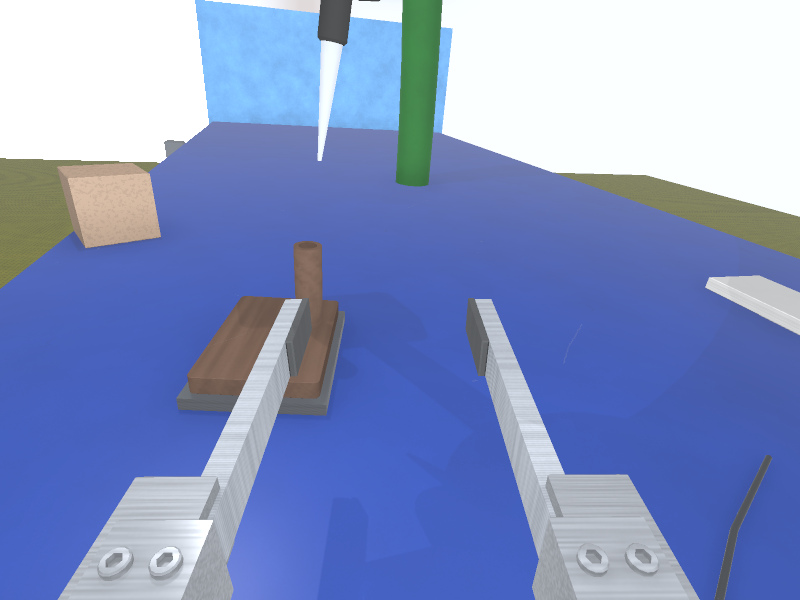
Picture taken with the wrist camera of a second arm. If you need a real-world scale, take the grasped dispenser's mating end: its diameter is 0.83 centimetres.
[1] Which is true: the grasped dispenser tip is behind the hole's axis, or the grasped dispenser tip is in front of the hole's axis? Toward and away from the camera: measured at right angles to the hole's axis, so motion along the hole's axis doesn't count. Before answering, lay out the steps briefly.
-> Tip at (319, 160), hole at (307, 245)
Gap along the axis ≈ 49.2 mm
Pushed straight in, it lands at (320, 269)
Its miss has a component of 23.4 px toward the viewer
Scale that way ≈ 0.71 px/mm
Offset = 23.4 / 0.71 = 33.0 mm
Answer: in front

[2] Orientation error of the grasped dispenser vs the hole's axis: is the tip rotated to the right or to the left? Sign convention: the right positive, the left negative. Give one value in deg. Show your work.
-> Tip at (319, 160)
50 mm back along its center line: (334, 24)
If it were straight, that would be at (317, 21)
The difference has a component of 16.2 px to the right
At about 2.73 px/mm, that's 16.2 / 2.73 = 5.9 mm
Its rear end leans asin(5.9 / 50) = 7° that way, so its tip points to the left
Answer: -7

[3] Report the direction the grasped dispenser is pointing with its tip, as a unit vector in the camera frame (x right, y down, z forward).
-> [-0.18, 0.90, 0.40]

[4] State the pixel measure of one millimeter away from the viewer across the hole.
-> 0.6

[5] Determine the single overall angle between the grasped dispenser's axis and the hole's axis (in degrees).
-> 7
